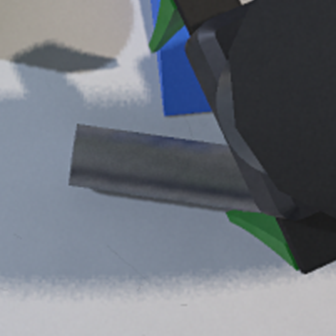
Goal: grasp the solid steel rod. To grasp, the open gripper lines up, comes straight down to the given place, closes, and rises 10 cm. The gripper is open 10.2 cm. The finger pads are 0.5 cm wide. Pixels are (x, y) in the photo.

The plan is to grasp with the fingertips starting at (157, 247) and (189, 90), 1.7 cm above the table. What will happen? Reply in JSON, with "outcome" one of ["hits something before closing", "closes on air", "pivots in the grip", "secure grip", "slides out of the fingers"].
{"outcome": "secure grip"}
